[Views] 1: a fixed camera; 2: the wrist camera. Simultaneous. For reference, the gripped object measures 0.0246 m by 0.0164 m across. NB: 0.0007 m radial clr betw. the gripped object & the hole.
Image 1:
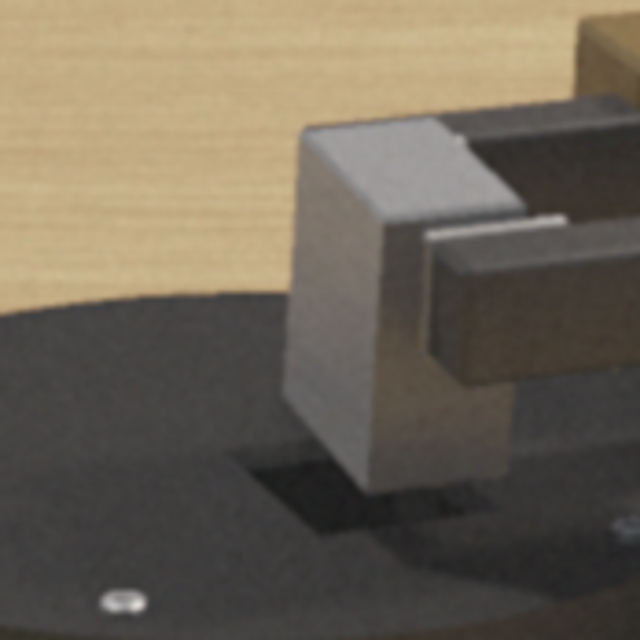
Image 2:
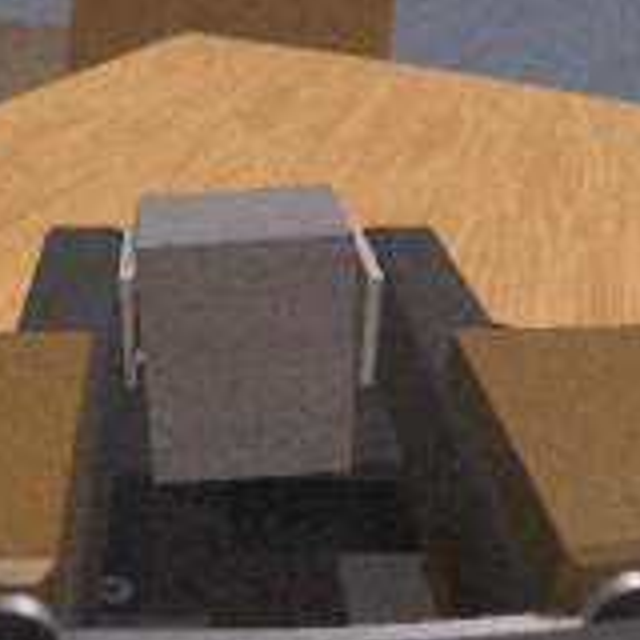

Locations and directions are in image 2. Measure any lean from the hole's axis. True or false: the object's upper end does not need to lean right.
false
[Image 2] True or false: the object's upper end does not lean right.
true
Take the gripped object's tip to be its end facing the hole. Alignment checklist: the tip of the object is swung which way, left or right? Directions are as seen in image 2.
right
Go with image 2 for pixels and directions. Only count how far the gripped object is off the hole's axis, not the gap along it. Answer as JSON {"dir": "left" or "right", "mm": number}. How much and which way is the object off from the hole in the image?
{"dir": "left", "mm": 11}
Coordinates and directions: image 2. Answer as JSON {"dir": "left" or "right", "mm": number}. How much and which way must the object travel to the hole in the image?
{"dir": "right", "mm": 11}
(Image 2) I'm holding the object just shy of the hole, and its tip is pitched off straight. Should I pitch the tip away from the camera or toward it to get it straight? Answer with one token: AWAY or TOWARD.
TOWARD
